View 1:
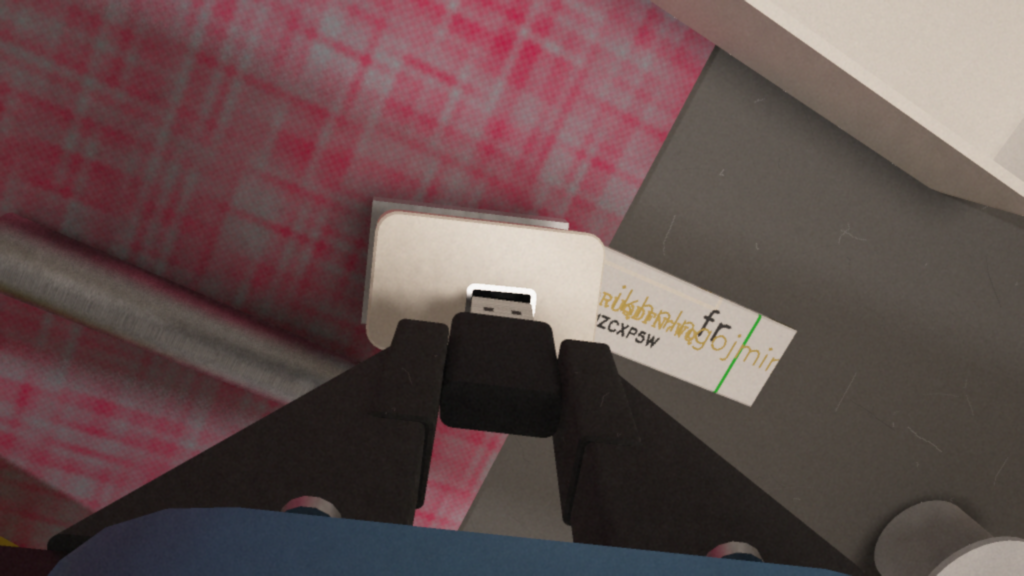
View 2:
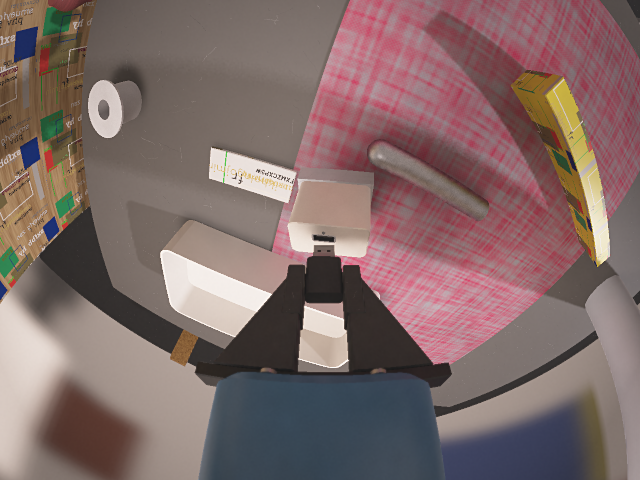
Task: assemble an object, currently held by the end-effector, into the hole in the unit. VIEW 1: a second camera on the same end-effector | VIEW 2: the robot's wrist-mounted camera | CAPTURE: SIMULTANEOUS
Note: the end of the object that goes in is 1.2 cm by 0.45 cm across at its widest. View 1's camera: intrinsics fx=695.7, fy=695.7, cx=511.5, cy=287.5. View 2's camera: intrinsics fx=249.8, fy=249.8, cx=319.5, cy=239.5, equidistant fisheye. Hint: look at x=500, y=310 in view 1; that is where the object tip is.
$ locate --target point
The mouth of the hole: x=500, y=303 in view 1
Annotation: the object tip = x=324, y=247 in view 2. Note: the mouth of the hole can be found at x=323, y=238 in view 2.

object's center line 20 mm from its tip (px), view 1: x=500, y=355
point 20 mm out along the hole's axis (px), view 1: x=519, y=319
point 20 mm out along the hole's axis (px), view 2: x=318, y=266
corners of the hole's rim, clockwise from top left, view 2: x=313, y=234, x=334, y=236, x=334, y=242, x=313, y=240
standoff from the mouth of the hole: 7.2 mm
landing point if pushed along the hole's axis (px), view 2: x=325, y=238
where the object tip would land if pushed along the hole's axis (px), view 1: x=495, y=304
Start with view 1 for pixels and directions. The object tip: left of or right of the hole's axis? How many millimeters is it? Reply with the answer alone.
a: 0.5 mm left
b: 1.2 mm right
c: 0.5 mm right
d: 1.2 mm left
d
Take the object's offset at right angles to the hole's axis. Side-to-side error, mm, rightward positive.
-1.2 mm
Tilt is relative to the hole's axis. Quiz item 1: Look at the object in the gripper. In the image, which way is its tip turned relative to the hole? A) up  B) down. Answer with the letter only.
A
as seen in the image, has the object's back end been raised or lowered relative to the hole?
it's been lowered.
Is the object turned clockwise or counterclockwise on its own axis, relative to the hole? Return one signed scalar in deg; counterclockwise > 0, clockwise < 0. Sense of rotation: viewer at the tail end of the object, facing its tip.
0.0
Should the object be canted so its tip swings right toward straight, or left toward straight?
Left
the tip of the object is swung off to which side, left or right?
right
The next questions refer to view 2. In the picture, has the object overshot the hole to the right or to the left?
It has overshot to the right.
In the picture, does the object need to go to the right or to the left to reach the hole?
It needs to go to the left.
